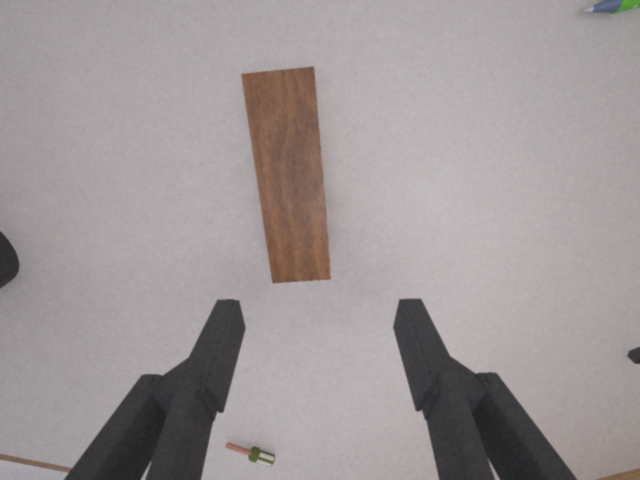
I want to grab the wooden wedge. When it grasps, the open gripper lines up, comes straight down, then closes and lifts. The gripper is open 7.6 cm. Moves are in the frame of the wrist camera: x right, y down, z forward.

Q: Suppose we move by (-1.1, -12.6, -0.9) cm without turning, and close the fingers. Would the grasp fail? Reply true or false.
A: true

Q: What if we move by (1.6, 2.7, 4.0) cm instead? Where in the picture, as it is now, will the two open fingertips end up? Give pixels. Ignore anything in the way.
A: (286, 339) and (404, 338)

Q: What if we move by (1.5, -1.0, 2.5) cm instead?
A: (279, 285) and (408, 284)
